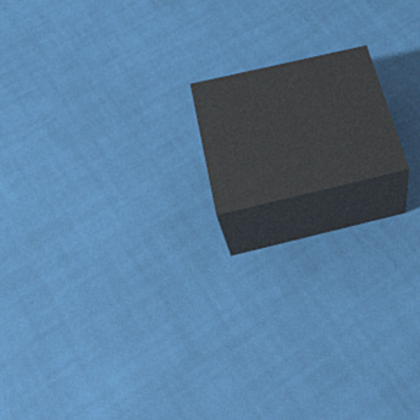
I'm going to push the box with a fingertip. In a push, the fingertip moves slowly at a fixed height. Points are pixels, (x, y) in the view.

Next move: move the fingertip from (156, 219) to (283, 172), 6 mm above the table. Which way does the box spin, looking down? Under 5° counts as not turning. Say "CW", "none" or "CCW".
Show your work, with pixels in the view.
In the view, it goes mostly right.
The center of mass is at (299, 149). Projected to the push's height, it's at (301, 166).
The push's line passes through the center of mass.
Pushing right, through the center of mass, slides it with almost no turn.
Answer: none
